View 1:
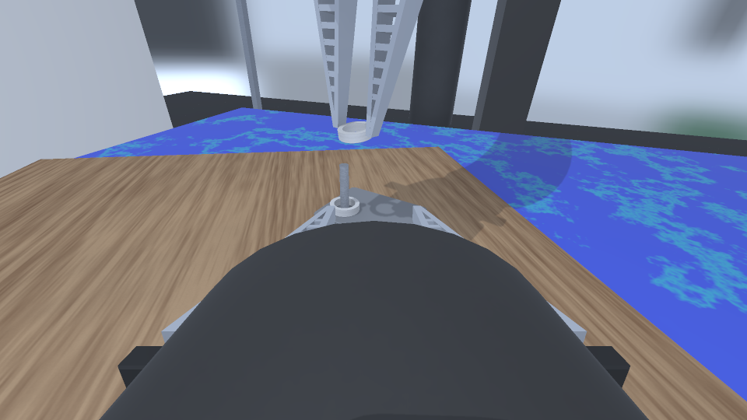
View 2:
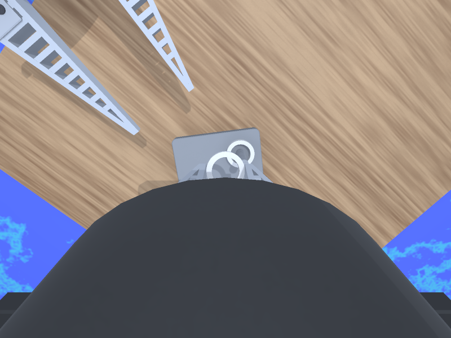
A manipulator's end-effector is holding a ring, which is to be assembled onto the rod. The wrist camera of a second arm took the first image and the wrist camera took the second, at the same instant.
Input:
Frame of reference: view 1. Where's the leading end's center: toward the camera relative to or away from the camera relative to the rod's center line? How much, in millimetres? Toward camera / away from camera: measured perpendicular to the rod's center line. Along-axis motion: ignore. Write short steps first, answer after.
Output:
View 1: leading end at x=356, y=136, rod at x=344, y=164
View 2: leading end at x=225, y=169, rod at x=243, y=164
Let g be the gap along the axis, d the offset away from view 1's camera, and s the offset to the right in view 1
s ≈ 8.1 mm
In view 1 it looks 17.5 mm out along the axis: 0.93 g + 0.37 d - 0.01 s = 17.5
In view 2 it looks -0.5 mm out along the axis: 0.27 g + 0.9 d + 0.35 s = -0.5
Solving: g = 23.1 mm, d = -10.6 mm
Final answer: Toward, 10.6 mm

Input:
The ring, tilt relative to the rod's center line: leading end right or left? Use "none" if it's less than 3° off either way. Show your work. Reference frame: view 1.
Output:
Leading end at x=356, y=136
10 mm back along its center line: x=354, y=120
If it were straight, that would be at x=356, y=120
The difference has a component of 2.2 px left
At about 1.65 px/mm, that's 2.2 / 1.65 = 1.3 mm
Its back end leans asin(1.3 / 10) = 7° that way, so its leading end points right
Final answer: Right

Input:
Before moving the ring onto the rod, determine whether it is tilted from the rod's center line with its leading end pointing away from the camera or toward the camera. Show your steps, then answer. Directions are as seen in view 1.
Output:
If it were straight, the ring would be seen about 74° from end-on
It's seen about 69° from end-on
Its back end leans 74 - 69 = 5° toward the camera, so its leading end points away from the camera
Final answer: Away

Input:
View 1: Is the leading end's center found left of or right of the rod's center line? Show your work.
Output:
Leading end at x=356, y=136, rod at x=344, y=164
Gap along the axis ≈ 23.2 mm
Pushed straight on, it lands at x=356, y=171
Its miss has a component of 12.0 px right
Scale that way ≈ 1.48 px/mm
Offset = 12.0 / 1.48 = 8.1 mm
Final answer: Right

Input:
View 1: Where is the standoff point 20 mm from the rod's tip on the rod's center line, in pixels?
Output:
x=343, y=136

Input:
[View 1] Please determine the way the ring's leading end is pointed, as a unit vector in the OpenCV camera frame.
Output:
[0.09, 0.81, 0.58]

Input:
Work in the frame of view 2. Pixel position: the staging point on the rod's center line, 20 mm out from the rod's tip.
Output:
x=246, y=172

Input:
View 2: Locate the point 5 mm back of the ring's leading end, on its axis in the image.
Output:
x=225, y=170

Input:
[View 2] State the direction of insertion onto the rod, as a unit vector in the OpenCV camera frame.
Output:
[-0.02, -0.27, 0.96]

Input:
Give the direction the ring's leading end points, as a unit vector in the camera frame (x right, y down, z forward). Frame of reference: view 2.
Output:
[-0.07, -0.13, 0.99]

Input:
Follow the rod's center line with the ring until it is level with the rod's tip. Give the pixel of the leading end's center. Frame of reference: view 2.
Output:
x=224, y=160

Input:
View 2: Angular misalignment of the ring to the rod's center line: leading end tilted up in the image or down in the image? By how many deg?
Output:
Down, 9°
